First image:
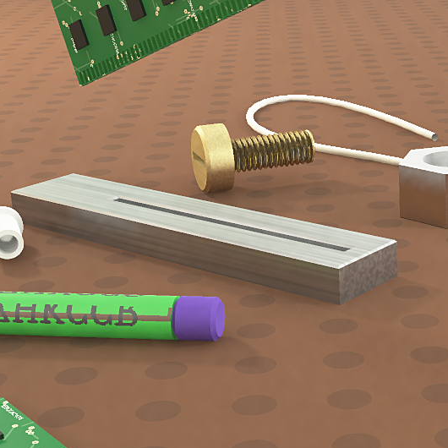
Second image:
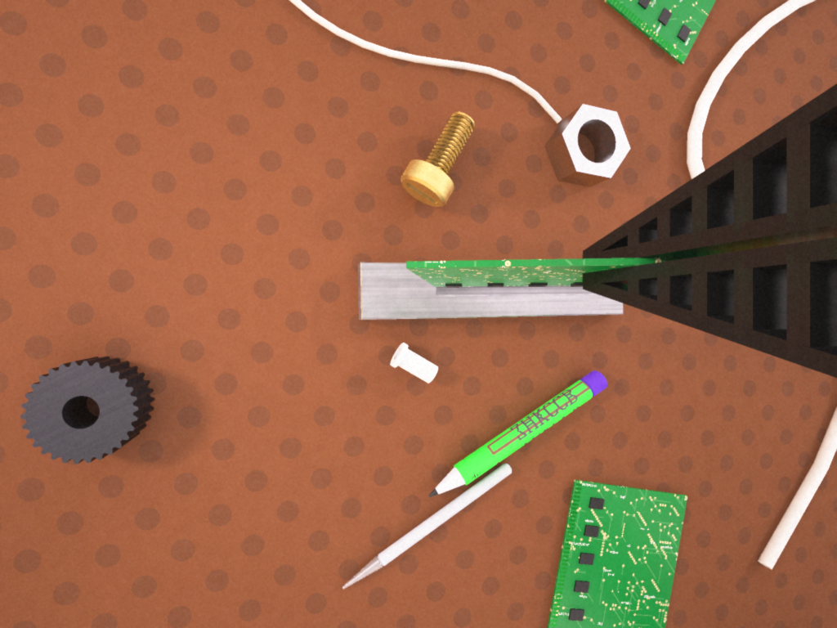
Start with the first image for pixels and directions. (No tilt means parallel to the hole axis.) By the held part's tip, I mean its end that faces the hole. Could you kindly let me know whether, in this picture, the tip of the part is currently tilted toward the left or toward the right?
The tip is tilted toward the right.
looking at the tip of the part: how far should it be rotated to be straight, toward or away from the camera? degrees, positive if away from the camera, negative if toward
+16°
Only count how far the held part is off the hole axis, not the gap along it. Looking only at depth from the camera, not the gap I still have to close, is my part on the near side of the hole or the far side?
It's on the far side.
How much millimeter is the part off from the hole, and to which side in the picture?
10.0 mm to the left
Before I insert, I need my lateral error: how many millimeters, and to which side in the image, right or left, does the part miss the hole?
10.0 mm, left
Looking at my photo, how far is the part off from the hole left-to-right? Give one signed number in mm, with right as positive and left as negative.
-10.0 mm
